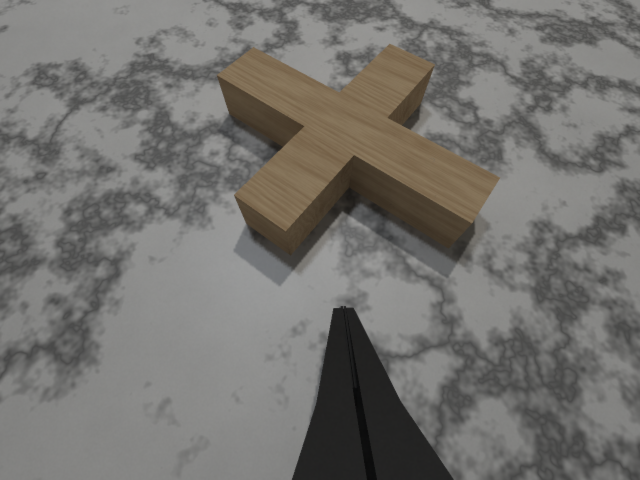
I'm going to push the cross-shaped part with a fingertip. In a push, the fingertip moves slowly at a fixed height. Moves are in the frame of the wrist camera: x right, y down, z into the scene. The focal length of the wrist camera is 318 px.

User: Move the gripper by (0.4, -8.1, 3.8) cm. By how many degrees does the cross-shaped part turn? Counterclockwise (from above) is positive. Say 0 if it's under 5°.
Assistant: 0

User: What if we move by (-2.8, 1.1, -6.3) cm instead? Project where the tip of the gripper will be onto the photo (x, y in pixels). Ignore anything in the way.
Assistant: (207, 463)

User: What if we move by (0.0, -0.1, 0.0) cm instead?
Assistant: (342, 313)

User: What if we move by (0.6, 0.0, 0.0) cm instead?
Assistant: (358, 315)
